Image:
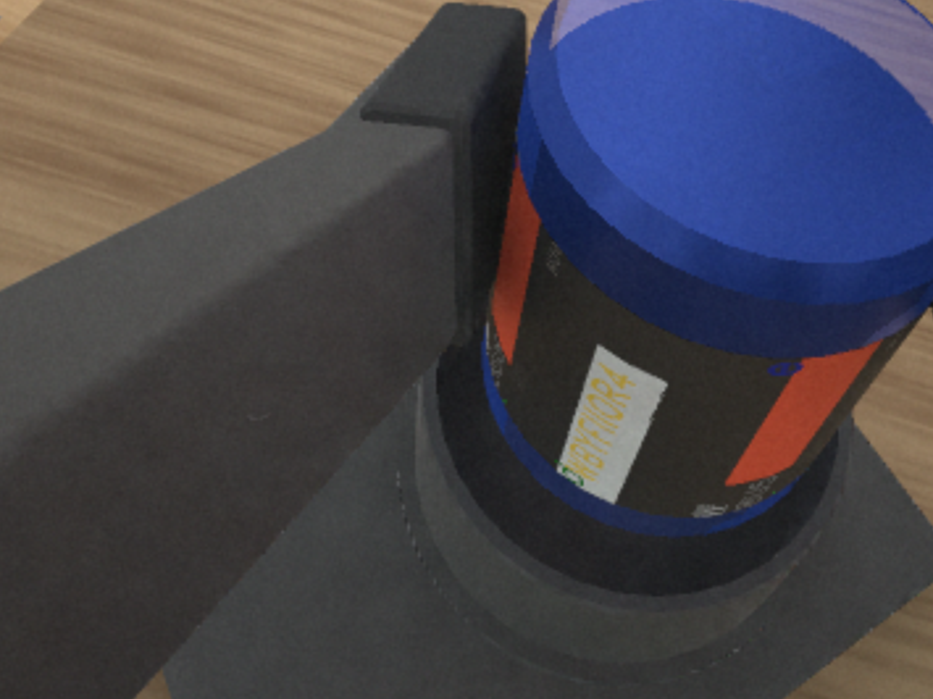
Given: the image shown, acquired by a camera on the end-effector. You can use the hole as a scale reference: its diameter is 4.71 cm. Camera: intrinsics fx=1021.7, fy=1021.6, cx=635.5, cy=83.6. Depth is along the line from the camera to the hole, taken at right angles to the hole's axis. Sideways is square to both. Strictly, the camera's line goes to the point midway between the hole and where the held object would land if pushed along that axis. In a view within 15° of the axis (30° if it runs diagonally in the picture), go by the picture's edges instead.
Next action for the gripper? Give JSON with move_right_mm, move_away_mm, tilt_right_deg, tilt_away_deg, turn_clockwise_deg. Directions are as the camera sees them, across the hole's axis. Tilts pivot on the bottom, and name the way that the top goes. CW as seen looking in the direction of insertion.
{"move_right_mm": -0.7, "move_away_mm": 0.0, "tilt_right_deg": 0, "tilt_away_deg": 0, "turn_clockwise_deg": 0}

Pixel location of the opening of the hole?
[643, 377]

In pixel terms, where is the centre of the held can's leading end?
[655, 364]

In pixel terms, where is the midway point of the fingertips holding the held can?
[725, 131]

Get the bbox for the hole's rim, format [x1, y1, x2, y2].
[436, 210, 838, 593]

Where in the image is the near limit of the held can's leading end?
[596, 506]

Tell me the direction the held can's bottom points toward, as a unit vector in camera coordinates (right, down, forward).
[-0.19, 0.68, 0.71]

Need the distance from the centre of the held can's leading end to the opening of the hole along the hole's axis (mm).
4 mm

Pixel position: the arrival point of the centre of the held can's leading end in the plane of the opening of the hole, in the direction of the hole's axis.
[648, 379]

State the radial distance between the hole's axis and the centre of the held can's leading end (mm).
1 mm
